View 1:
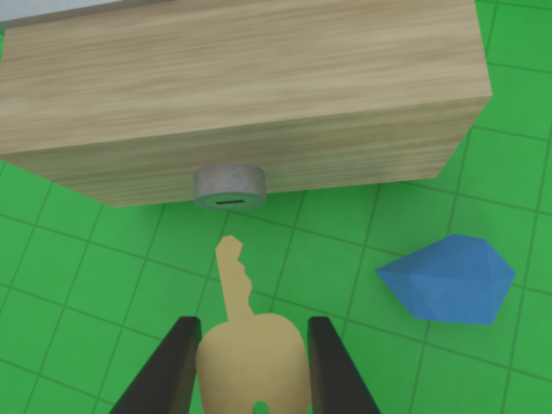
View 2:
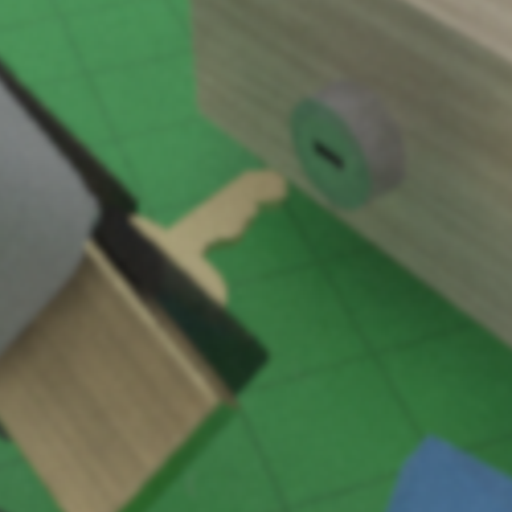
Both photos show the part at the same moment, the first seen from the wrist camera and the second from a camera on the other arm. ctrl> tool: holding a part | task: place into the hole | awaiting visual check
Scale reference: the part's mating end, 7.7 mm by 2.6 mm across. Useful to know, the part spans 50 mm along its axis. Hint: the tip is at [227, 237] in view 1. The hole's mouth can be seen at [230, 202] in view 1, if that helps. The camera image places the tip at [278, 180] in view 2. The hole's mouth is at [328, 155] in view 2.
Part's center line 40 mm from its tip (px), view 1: [257, 390]
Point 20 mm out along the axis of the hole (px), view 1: [231, 274]
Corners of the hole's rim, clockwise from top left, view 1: [214, 202], [243, 199], [245, 202], [217, 204]
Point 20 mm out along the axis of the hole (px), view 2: [231, 207]
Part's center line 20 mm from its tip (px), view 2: [192, 245]
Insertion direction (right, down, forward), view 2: [0.75, -0.40, 0.53]
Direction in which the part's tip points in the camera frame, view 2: [0.62, -0.47, 0.62]
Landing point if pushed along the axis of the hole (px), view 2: [324, 155]
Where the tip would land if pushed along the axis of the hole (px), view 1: [227, 202]
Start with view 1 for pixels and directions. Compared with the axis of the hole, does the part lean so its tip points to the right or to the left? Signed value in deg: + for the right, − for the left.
-10
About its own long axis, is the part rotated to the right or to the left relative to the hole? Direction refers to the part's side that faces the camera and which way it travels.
Right
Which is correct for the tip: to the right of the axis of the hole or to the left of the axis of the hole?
Left
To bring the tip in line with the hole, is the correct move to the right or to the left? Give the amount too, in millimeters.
Right, 0.9 mm
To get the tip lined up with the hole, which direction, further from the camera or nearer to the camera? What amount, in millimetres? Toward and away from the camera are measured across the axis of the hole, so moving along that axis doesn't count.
Nearer, 1.0 mm
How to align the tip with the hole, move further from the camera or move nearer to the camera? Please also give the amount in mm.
Nearer, 1.0 mm
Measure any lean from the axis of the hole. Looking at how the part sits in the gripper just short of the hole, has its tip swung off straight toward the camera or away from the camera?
Its tip has swung 3° away from the camera.
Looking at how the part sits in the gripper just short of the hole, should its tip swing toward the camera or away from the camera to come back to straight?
Its tip should swing 3° toward the camera.
